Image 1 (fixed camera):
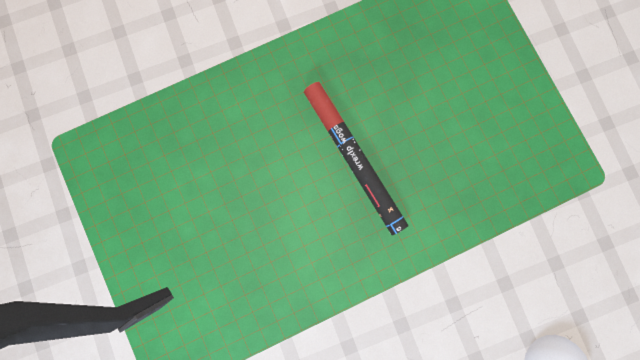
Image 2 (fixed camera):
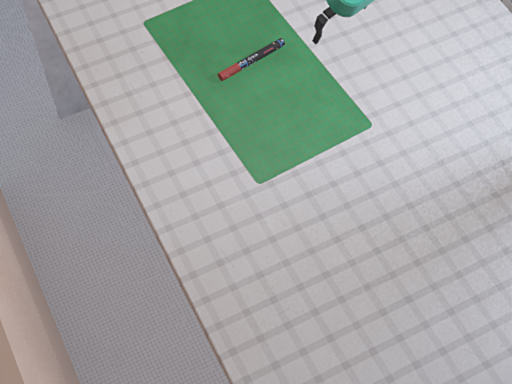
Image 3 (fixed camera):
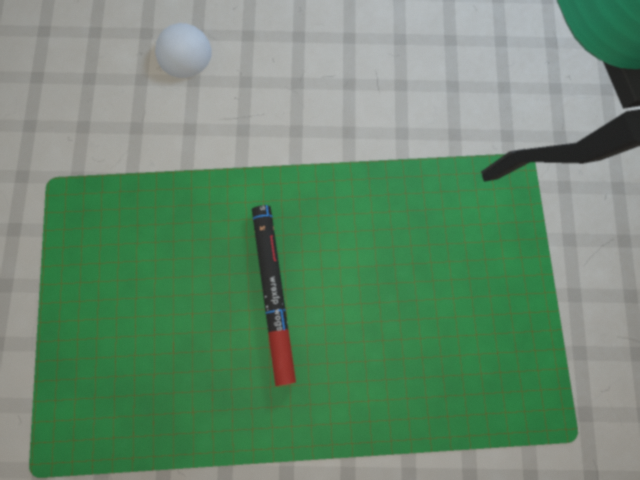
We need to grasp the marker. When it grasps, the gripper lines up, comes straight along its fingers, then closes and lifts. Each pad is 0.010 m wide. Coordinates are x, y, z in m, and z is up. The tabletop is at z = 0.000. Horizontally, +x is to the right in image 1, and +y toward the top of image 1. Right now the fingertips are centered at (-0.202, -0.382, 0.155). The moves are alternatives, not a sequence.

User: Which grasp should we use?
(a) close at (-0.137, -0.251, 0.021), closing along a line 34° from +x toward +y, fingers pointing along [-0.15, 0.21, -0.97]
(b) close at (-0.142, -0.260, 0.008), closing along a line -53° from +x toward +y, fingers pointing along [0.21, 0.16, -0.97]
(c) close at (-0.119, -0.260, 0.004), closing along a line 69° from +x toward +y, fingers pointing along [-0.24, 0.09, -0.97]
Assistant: (c)

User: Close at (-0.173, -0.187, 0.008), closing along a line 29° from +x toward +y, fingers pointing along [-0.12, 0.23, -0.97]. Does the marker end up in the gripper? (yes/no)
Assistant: yes

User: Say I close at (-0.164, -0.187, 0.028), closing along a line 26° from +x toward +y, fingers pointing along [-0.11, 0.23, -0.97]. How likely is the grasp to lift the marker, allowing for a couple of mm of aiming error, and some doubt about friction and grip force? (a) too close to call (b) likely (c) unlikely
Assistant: c

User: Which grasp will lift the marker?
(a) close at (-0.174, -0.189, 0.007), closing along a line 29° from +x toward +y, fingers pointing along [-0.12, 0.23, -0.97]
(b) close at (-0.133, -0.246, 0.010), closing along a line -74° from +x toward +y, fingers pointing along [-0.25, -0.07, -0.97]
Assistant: (a)

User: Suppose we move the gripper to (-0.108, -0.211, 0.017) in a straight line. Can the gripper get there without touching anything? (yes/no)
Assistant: yes

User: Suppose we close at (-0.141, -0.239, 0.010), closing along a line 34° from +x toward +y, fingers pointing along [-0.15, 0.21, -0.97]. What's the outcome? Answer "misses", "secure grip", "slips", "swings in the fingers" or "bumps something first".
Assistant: secure grip

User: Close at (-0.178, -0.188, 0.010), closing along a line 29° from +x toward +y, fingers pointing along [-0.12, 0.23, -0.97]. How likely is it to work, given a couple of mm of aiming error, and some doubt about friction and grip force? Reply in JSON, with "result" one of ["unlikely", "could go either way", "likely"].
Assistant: {"result": "could go either way"}

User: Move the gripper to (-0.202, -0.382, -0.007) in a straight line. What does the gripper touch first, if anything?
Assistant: The table
